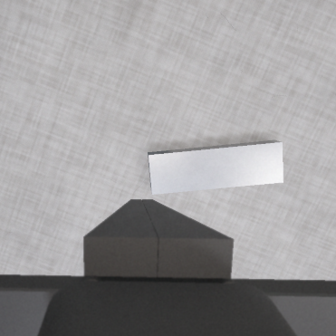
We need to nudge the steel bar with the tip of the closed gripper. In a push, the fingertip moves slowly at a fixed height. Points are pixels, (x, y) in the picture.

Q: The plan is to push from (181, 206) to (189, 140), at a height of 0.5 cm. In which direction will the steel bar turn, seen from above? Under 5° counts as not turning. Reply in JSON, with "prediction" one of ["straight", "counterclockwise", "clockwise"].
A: {"prediction": "clockwise"}
